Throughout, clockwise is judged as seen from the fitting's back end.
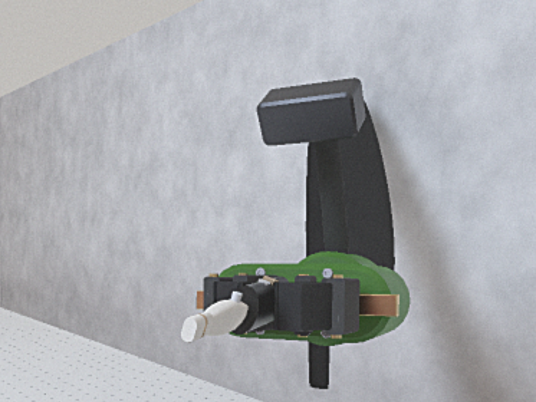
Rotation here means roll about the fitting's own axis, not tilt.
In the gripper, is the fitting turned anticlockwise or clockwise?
anticlockwise
